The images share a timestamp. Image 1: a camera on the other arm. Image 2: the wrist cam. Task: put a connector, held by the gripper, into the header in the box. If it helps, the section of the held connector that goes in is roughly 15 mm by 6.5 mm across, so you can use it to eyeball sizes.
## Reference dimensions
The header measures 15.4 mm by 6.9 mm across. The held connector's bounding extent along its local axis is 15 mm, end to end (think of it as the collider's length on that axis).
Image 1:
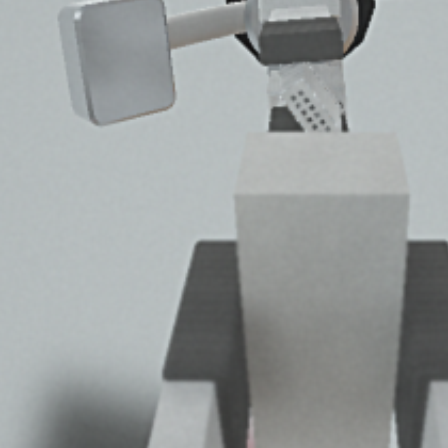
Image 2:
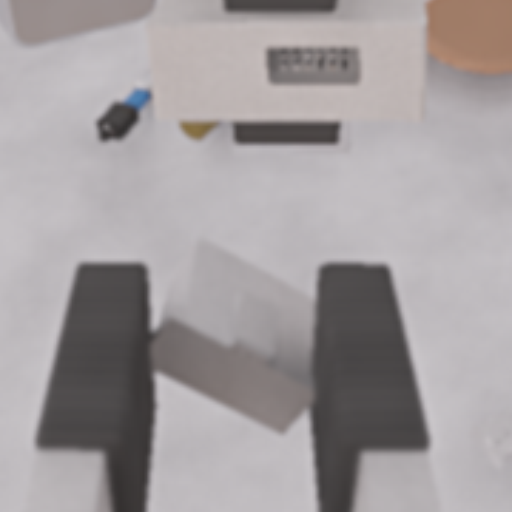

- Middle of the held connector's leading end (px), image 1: (310, 113)
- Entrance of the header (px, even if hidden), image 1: (312, 310)
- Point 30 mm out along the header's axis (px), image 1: (314, 204)
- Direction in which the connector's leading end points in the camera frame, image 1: [0.00, 0.52, -0.86]
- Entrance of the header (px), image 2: (313, 65)
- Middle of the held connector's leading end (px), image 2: (245, 287)
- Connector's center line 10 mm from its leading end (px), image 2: (234, 346)
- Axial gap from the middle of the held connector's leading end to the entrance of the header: 62.8 mm
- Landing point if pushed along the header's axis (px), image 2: (292, 60)
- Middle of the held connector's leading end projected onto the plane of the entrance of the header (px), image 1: (305, 291)
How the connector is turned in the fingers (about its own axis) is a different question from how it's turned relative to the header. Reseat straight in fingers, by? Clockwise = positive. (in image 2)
-29.8°
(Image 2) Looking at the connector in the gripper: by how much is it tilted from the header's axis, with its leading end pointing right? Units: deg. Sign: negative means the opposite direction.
-1.1
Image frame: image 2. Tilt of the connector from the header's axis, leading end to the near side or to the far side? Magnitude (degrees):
Far side, 0.2°
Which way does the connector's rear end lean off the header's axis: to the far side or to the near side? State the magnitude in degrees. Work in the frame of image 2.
Near side, 0.2°
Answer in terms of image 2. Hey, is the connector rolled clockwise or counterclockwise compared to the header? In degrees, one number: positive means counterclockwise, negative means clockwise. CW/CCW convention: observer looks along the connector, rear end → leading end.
-33.8
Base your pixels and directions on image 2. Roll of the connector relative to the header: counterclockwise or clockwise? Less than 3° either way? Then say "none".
Clockwise
